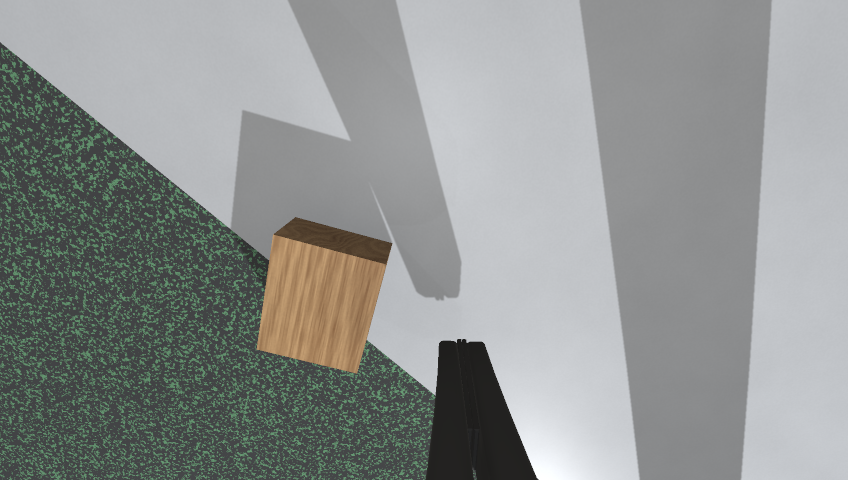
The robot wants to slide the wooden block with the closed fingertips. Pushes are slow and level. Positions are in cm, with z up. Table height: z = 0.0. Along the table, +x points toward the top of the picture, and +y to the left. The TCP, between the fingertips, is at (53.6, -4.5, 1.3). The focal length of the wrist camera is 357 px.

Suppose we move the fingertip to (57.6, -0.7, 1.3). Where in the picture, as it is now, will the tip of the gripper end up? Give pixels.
(352, 256)

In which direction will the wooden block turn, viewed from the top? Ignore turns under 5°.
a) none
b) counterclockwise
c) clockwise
b
